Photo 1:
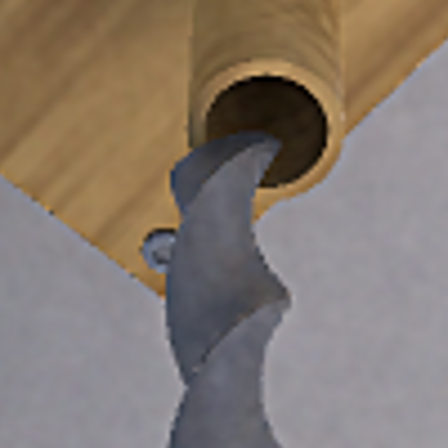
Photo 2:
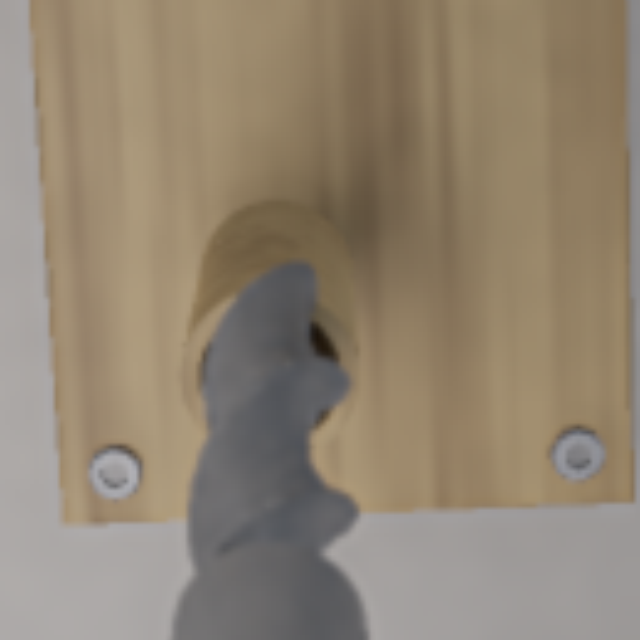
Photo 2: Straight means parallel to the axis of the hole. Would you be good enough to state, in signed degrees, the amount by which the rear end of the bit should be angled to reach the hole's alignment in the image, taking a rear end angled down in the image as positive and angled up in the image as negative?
-2.7°

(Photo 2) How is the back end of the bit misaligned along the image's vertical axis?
Tilted down

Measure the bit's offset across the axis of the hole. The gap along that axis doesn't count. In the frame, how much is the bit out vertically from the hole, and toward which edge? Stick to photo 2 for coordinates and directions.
5 mm, toward the top edge

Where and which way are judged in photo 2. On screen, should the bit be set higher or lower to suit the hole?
lower

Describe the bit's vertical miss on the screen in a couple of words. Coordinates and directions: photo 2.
Too far up

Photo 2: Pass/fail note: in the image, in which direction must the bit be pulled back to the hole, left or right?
Left
